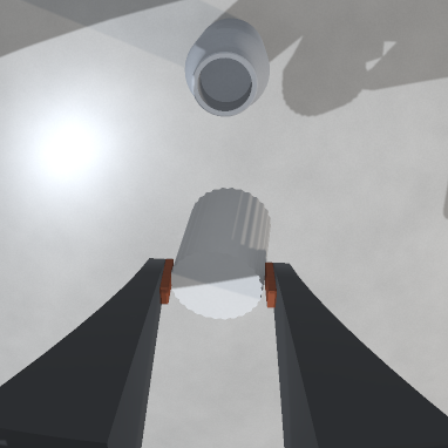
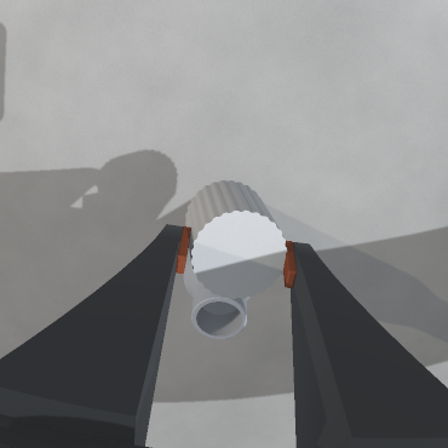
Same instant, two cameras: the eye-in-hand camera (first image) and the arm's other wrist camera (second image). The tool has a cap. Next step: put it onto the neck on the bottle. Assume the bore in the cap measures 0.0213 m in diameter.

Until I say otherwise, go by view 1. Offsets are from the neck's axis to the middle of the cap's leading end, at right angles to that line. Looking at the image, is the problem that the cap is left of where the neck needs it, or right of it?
It's right of it.

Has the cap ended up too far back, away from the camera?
Yes

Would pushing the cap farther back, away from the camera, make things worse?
Yes

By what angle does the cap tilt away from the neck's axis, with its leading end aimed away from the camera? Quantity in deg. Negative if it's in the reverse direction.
-12

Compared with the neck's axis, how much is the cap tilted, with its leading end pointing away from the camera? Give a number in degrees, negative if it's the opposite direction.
-12

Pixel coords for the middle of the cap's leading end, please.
(230, 221)

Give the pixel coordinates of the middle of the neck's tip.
(224, 84)

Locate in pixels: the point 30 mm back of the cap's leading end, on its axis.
(216, 284)

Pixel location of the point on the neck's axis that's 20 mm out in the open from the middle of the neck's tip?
(222, 98)

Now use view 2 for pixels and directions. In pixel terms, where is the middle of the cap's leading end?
(225, 219)

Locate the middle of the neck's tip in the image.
(219, 319)

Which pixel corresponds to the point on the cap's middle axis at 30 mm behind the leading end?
(239, 254)

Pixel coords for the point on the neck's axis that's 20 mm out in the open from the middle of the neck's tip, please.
(218, 356)

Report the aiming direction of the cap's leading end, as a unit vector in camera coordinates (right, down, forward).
[-0.15, -0.13, 0.98]

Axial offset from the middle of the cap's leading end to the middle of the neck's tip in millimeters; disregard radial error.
3 mm

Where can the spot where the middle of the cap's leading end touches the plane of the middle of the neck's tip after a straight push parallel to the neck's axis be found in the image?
(226, 214)

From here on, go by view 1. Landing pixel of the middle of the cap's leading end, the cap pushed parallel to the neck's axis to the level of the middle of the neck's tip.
(230, 217)

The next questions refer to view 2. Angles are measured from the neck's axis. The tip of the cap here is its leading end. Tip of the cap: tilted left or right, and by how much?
Left by 7°

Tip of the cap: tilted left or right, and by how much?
Left by 7°
